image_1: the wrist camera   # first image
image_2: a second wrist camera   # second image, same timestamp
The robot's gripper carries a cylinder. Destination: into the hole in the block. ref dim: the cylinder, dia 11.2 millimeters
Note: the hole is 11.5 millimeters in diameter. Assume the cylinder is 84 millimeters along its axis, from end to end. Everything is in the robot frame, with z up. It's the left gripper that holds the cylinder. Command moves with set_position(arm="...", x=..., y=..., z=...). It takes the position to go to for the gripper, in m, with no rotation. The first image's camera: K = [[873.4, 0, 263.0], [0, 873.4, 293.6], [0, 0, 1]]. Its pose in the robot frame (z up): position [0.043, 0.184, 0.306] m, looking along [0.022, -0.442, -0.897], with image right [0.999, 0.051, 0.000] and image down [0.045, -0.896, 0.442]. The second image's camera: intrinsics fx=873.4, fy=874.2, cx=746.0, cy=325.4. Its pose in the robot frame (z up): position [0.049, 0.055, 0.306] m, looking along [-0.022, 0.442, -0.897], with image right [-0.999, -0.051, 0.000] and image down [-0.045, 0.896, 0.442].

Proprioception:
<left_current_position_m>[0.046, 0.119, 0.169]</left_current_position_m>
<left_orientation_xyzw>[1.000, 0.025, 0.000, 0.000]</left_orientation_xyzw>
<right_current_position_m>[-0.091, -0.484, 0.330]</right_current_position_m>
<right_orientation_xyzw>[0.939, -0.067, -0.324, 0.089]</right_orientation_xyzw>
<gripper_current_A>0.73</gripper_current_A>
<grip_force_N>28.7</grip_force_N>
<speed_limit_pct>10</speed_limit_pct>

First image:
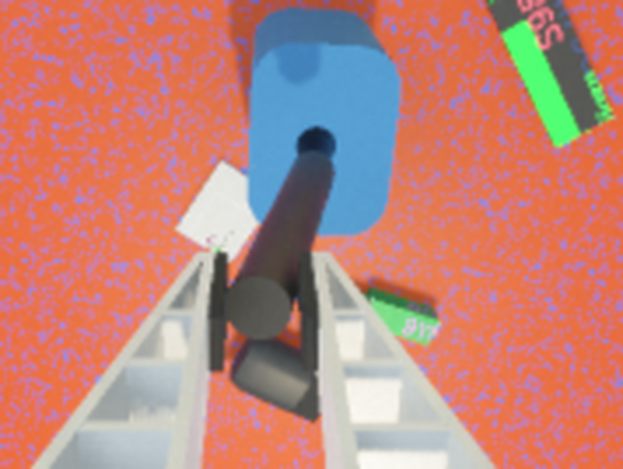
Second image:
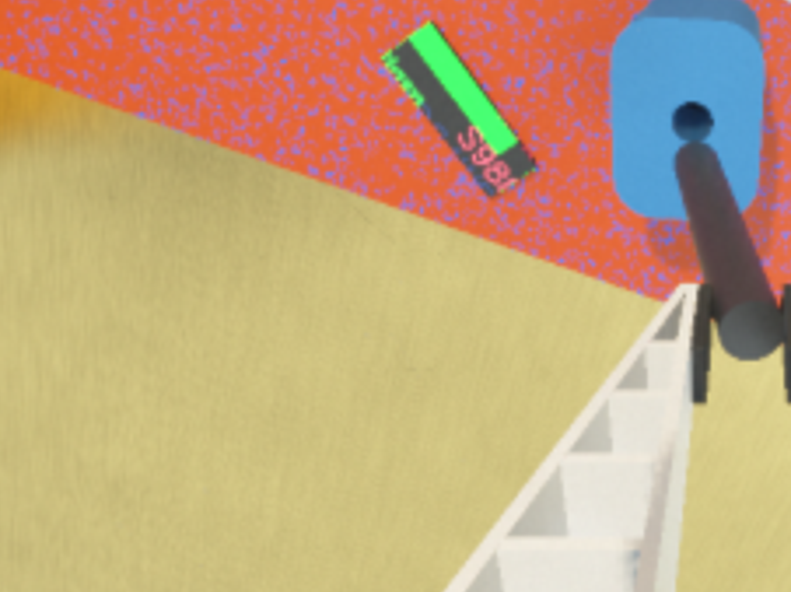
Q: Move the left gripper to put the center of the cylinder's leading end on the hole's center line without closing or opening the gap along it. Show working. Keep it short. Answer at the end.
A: Now at [0.046, 0.119, 0.169]
Move by [0.003, -0.002, 0.000]
x: 0.046 + 0.003 = 0.049
y: 0.119 - 0.002 = 0.117
z: 0.169 + 0.000 = 0.169
So: set_position(arm="left", x=0.049, y=0.117, z=0.169)
